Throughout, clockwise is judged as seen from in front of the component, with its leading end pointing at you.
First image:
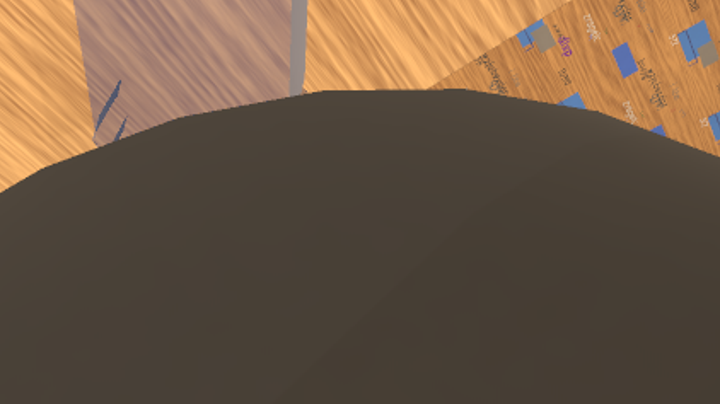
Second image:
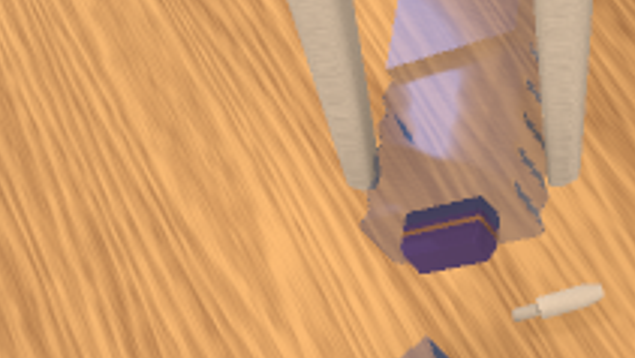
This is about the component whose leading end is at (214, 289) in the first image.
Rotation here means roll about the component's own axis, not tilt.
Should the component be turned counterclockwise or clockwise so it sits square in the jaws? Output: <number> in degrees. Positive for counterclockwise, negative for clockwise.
-19
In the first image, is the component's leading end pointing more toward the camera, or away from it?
Away
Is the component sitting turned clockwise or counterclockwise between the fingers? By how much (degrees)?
Counterclockwise, 19°
